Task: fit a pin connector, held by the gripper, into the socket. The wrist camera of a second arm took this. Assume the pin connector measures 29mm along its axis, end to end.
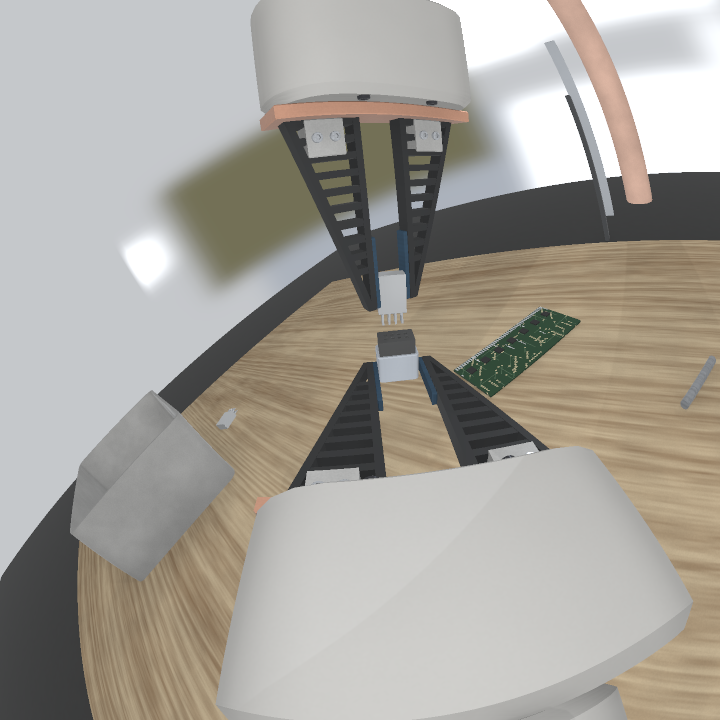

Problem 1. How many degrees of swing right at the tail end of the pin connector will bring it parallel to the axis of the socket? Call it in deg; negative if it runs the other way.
-1
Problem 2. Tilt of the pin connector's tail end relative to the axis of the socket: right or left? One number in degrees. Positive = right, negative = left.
+1
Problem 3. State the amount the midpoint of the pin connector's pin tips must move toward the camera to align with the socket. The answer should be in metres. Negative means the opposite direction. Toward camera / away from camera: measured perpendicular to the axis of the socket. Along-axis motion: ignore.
+0.0143
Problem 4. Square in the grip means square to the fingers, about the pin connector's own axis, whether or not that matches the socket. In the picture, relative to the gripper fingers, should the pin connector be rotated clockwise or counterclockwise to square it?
It should be rotated counterclockwise.
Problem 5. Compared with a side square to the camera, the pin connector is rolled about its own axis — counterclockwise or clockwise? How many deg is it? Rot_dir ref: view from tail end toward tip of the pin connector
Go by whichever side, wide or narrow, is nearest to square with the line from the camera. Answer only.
7° counterclockwise
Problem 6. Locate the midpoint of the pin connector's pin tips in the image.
x=392, y=322
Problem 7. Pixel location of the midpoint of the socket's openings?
x=395, y=336
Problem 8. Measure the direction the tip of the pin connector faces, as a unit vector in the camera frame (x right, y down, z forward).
[0.08, 0.84, 0.53]
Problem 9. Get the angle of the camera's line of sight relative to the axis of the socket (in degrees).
60
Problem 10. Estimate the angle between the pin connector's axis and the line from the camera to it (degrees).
64
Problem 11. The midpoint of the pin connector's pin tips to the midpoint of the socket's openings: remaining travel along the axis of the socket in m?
0.0004 m
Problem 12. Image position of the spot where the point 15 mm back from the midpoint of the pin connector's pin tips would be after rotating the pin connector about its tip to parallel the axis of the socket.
x=390, y=297
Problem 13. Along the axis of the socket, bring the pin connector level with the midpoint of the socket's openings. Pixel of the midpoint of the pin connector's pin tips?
x=392, y=323
